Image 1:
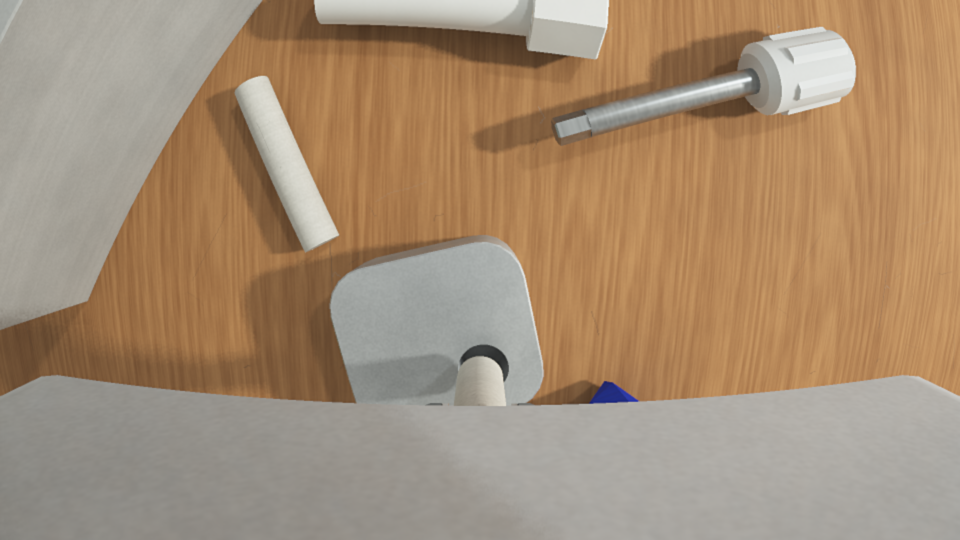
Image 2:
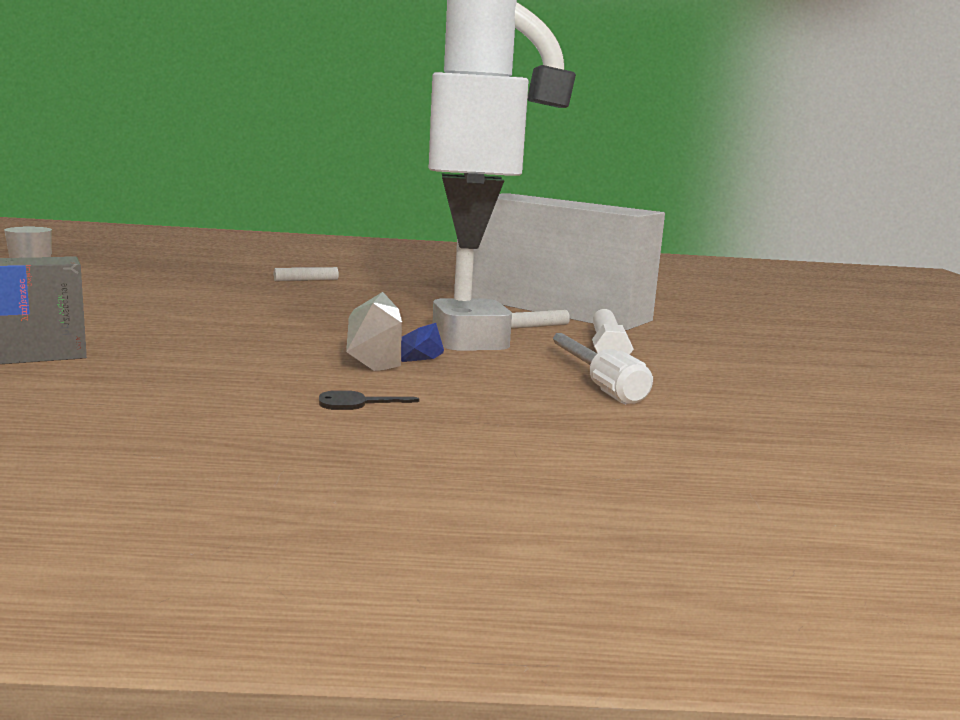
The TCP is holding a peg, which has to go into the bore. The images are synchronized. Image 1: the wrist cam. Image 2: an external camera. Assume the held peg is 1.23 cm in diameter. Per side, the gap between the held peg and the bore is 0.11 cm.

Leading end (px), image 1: (479, 377)
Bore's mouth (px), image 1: (483, 368)
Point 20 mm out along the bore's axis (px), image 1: (484, 394)
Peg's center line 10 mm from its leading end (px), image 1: (479, 391)
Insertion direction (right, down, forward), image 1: [0.00, -0.15, 0.99]
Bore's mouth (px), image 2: (461, 310)
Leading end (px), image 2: (462, 298)
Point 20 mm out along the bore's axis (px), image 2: (463, 282)
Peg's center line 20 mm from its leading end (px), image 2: (464, 271)
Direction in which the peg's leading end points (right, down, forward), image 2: [-0.06, 0.96, 0.27]
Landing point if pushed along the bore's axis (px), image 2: (462, 309)
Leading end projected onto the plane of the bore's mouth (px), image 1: (479, 368)
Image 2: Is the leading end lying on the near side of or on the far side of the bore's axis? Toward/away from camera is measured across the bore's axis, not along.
Far side
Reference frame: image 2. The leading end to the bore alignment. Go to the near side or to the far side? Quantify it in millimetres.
1 mm to the near side
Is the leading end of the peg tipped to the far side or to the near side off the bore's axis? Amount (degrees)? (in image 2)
0°
